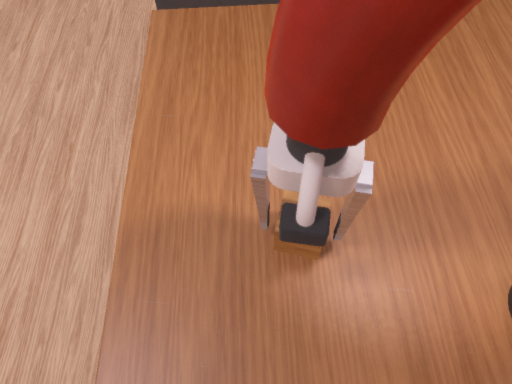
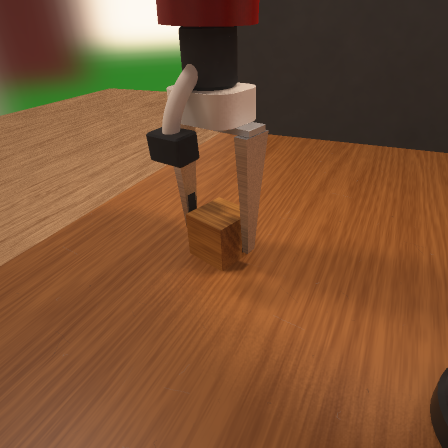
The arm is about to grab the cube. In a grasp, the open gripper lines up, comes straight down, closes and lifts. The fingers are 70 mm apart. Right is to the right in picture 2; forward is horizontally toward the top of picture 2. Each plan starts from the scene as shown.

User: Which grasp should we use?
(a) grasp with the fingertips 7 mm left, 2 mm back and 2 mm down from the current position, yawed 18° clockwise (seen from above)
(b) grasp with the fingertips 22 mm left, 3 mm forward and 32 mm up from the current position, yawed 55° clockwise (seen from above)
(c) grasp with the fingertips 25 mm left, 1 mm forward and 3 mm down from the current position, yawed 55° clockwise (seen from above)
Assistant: (a)

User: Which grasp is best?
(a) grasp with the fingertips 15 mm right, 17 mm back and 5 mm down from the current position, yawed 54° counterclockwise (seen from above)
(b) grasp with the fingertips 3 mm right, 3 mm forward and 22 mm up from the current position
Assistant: (b)

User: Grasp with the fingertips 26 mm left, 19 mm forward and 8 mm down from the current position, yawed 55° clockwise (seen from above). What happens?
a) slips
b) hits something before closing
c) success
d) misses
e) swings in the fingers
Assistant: a

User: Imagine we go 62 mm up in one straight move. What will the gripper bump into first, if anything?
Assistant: Nothing

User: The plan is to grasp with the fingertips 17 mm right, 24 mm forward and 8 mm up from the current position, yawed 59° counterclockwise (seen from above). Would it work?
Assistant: No

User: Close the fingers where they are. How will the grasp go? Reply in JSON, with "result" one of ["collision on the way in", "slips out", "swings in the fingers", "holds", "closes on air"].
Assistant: {"result": "holds"}

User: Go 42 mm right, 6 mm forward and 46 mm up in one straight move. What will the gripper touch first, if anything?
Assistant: The cube

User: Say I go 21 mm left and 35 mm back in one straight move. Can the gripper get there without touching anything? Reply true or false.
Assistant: true

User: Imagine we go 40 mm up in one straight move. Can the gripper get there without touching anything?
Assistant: Yes

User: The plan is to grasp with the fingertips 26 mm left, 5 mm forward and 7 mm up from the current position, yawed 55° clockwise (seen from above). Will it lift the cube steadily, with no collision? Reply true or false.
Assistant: false

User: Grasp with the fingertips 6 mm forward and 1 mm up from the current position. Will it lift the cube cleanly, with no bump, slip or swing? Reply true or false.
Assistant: true

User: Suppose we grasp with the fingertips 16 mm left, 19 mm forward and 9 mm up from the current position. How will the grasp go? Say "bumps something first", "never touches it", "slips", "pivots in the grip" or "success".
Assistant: bumps something first
